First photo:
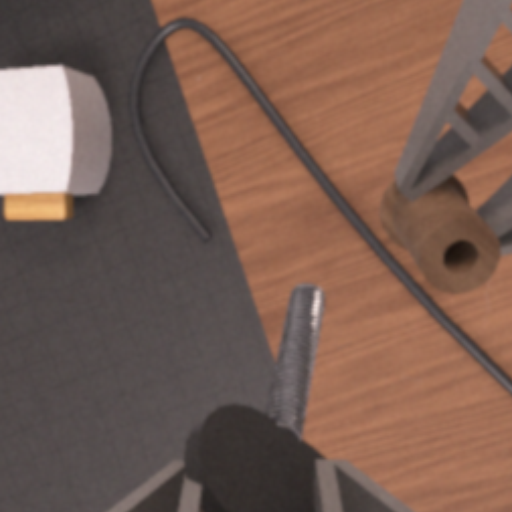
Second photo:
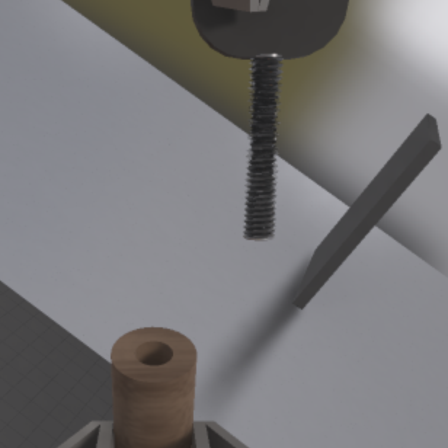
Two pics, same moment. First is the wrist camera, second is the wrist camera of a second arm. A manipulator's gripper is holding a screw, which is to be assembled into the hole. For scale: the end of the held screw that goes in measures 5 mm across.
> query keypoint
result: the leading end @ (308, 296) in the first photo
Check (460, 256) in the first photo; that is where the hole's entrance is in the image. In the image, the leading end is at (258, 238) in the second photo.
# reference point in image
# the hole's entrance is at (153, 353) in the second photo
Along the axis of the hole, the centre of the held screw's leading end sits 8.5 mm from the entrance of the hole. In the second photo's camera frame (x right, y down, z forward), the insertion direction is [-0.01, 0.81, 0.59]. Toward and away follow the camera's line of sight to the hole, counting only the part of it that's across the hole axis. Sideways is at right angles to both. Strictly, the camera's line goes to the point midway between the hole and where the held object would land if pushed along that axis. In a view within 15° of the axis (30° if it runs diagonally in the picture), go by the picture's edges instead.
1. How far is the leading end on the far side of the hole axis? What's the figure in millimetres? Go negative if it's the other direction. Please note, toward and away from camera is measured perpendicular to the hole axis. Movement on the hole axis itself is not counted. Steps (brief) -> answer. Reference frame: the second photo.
The second photo: leading end at (258, 238), hole at (153, 353)
The first photo: leading end at (308, 296), hole at (460, 256)
Let g be the gap along the axis, d the offset away from the second photo's camera, and s the offset to the right in the second photo
s ≈ 14.1 mm
In the second photo it looks 17.8 mm out along the axis: 0.77 g + 0.64 d - 0.06 s = 17.8
In the first photo it looks -19.6 mm across the axis (right is positive): -1.0 d - 0.03 s = -19.6
Solving: g = 8.3 mm, d = 19.2 mm
=> 19.2

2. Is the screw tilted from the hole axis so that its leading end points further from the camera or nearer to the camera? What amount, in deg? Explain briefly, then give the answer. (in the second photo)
If it were straight, the screw would be seen about 61° from end-on
It's seen about 81° from end-on
Its back end leans 81 - 61 = 20° further from the camera, so its leading end points nearer to the camera
=> 20 degrees nearer

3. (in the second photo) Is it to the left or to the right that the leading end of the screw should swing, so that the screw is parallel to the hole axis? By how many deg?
3 degrees left
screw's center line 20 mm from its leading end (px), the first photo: (288, 399)
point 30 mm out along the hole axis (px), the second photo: (156, 148)
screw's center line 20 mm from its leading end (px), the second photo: (264, 101)
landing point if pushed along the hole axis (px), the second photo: (253, 283)
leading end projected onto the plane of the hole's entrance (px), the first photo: (300, 272)
